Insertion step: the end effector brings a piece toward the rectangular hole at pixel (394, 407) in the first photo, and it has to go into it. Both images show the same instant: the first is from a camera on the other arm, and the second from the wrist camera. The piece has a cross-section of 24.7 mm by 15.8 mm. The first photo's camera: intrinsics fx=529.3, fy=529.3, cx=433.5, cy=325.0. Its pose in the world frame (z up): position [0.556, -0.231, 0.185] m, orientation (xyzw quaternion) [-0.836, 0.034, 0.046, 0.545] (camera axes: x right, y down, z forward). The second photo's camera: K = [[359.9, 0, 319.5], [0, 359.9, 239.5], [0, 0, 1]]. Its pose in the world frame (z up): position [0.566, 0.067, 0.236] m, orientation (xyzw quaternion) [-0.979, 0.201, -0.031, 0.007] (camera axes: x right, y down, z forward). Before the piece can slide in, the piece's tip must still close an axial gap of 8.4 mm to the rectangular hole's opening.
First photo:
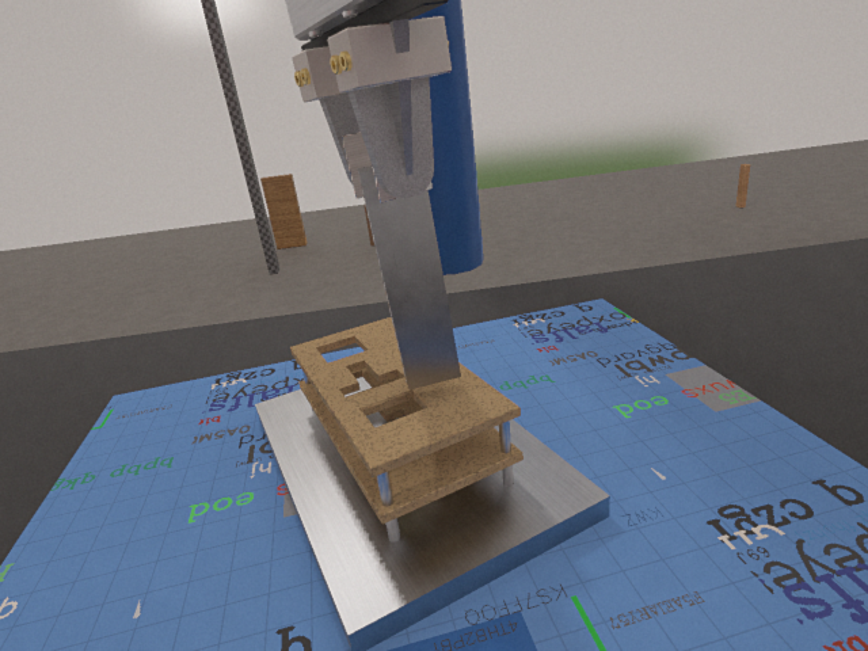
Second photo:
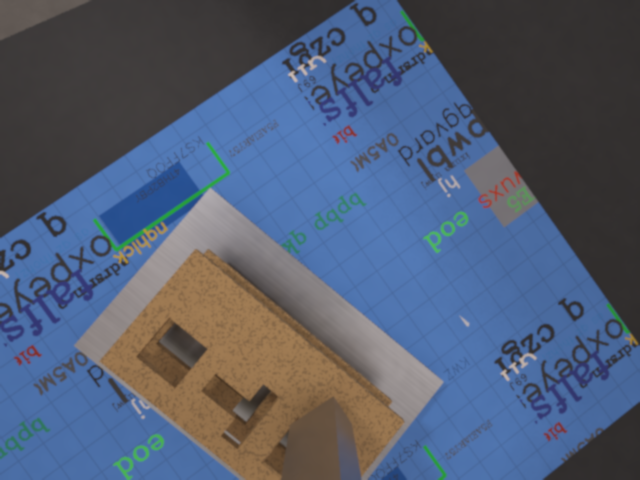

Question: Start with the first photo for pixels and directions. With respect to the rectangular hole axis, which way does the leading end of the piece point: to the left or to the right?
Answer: right
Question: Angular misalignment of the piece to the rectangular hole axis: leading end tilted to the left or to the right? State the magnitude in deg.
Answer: right, 4°
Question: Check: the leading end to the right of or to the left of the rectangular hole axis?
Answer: right
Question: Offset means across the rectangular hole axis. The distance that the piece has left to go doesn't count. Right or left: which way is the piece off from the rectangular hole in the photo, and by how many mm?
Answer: Right, 19.4 mm
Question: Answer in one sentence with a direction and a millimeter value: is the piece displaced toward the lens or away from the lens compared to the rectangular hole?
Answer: It is displaced 8.9 mm away from the lens.
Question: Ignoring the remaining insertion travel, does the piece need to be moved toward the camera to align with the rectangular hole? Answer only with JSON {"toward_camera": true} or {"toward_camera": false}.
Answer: {"toward_camera": true}
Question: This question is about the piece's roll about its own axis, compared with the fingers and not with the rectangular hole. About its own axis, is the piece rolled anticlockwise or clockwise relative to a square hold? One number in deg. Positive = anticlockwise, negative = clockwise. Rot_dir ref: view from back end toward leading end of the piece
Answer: -21
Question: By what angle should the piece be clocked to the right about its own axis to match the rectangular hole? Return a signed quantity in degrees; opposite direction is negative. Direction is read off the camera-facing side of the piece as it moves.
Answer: 17
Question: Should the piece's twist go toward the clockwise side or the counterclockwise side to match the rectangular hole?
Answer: counterclockwise
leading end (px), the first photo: (432, 375)
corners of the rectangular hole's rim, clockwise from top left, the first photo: (361, 408), (412, 390), (428, 406), (375, 426)
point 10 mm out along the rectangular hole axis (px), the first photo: (391, 388)
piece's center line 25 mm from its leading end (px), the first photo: (422, 327)
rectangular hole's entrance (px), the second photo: (294, 452)
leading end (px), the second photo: (320, 424)
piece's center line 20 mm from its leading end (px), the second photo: (321, 449)
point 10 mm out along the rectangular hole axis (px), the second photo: (294, 464)
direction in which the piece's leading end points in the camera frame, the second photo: [0.00, 0.00, 1.00]
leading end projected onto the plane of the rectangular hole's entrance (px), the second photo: (319, 416)
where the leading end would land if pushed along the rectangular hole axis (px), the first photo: (434, 391)
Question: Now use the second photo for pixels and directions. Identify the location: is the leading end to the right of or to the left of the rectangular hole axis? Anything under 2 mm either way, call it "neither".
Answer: right
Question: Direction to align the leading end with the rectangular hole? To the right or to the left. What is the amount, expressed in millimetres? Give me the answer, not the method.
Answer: left, 13.3 mm
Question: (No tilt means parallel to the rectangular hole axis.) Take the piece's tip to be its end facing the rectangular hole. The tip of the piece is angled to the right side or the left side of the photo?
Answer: It is angled to the right side.
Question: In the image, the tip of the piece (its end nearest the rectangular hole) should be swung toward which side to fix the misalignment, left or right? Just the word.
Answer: left
